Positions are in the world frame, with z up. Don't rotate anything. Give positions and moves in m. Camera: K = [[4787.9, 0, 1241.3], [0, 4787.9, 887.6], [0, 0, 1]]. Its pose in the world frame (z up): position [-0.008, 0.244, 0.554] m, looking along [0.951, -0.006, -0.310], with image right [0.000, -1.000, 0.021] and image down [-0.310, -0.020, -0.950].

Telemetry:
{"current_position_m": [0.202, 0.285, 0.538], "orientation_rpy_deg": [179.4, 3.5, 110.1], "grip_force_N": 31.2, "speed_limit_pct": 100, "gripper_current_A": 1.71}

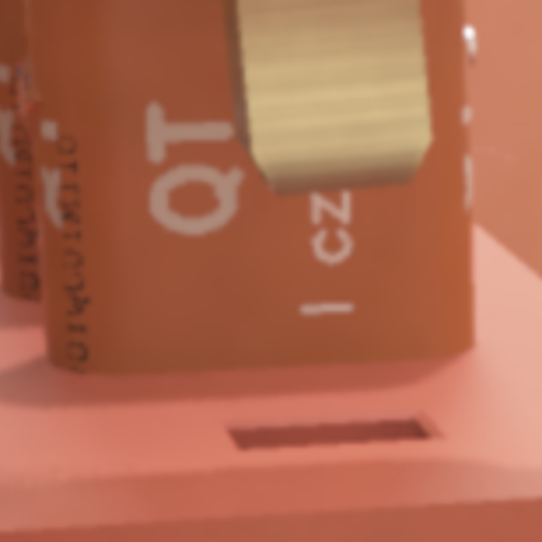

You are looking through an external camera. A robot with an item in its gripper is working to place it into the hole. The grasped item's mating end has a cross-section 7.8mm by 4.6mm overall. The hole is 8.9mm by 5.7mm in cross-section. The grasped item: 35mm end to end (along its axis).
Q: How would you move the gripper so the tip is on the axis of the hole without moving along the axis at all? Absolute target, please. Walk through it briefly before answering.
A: Now at [0.202, 0.285, 0.538]
Move by [0.005, 0.002, 0.000]
x: 0.202 + 0.005 = 0.207
y: 0.285 + 0.002 = 0.287
z: 0.538 + 0.000 = 0.538
So: [0.207, 0.287, 0.538]
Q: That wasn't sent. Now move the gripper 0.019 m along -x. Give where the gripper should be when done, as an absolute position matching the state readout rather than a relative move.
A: [0.183, 0.285, 0.538]
